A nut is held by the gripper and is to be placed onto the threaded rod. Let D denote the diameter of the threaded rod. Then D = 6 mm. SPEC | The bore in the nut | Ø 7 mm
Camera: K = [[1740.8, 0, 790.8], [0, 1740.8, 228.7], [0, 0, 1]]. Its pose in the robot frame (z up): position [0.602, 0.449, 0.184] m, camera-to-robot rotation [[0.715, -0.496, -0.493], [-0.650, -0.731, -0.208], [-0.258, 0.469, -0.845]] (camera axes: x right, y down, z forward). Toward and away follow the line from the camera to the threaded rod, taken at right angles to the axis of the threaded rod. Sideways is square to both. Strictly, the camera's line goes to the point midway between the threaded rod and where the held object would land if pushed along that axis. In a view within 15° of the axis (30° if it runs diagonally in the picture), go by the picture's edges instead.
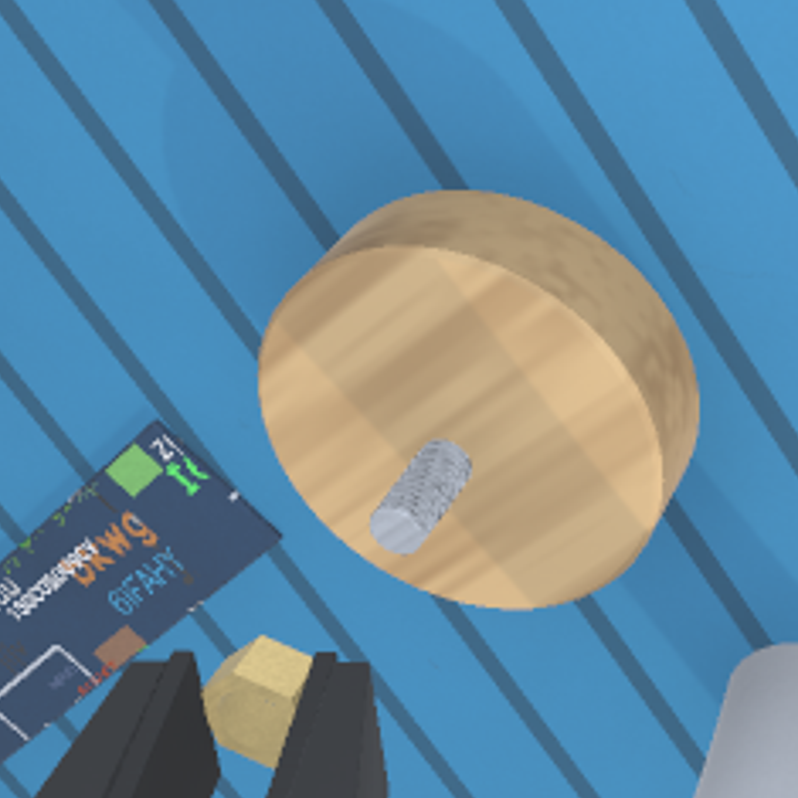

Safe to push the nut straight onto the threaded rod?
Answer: Yes. It's lined up and straight, so push it straight on.

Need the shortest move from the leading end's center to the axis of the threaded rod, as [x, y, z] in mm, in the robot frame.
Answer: [-0.3, -0.2, 0.0]

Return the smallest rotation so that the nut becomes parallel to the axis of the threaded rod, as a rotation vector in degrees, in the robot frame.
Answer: [0, 0, 0]

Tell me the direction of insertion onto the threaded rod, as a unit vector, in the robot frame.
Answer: [0.00, 0.00, -1.00]

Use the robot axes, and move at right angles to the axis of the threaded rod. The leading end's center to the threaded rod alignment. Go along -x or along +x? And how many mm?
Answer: 0 mm
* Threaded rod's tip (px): (394, 532)
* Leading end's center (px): (283, 681)
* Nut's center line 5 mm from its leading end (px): (254, 721)
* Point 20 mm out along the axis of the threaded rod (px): (294, 669)
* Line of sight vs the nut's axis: 53°
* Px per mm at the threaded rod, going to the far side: 7.0
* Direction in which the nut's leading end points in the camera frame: [0.26, -0.47, 0.85]
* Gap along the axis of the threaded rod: 22 mm
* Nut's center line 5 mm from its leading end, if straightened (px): (254, 721)
